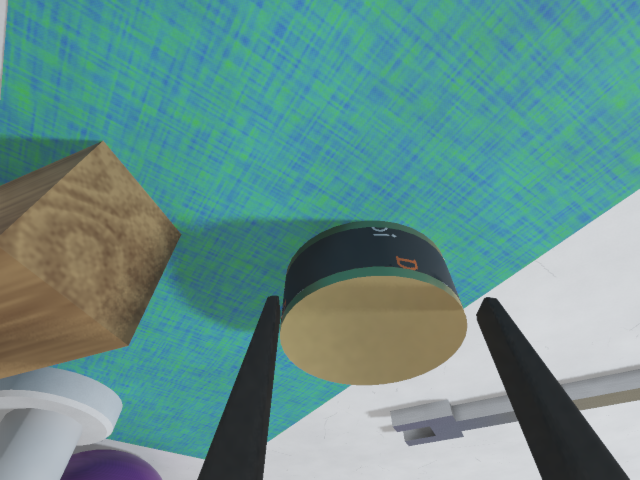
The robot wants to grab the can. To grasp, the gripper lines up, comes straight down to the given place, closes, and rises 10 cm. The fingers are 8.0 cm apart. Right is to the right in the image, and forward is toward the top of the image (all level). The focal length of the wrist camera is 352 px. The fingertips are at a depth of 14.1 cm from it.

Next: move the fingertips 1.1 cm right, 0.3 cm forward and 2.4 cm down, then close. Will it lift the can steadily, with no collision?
No
